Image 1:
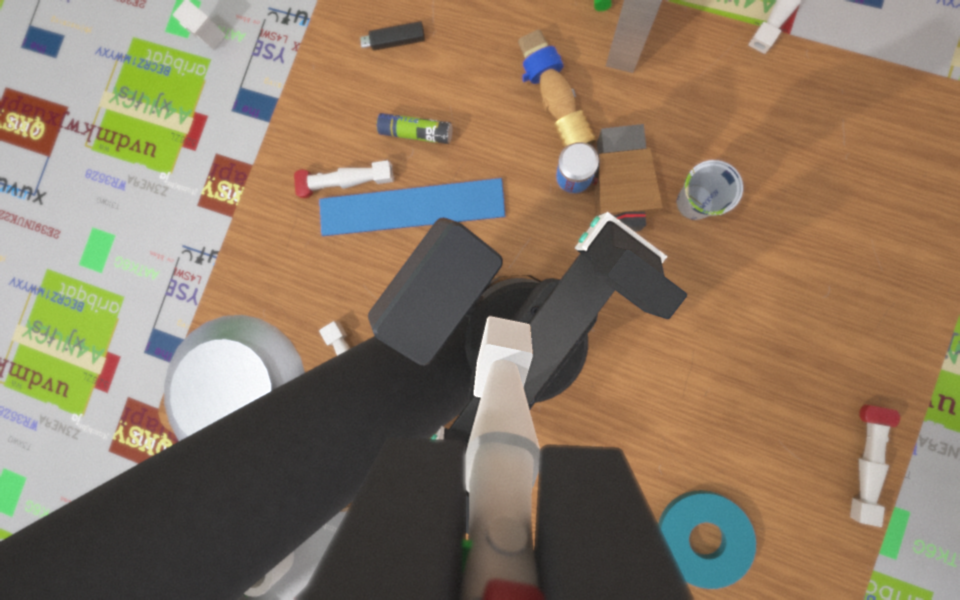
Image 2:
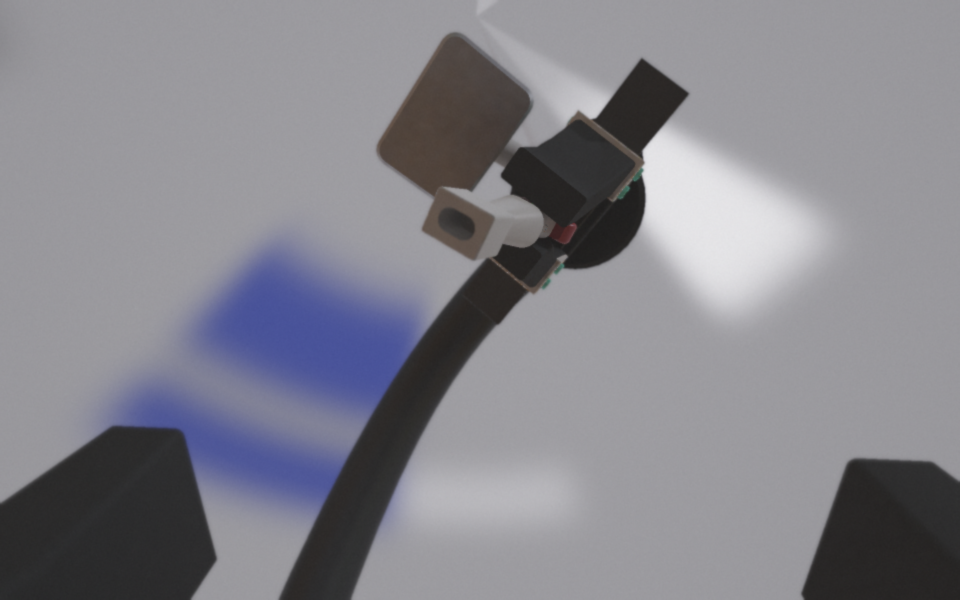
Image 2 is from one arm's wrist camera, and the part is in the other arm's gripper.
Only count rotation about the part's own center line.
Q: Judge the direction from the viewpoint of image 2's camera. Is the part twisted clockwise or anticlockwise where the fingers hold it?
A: Anticlockwise

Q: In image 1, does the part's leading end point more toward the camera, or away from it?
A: Away

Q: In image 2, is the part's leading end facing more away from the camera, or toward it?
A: Toward

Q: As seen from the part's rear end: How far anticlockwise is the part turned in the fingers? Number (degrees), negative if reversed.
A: -11

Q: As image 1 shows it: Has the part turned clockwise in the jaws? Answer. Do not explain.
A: Yes

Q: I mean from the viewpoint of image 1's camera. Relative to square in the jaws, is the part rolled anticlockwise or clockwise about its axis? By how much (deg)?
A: 11 degrees clockwise
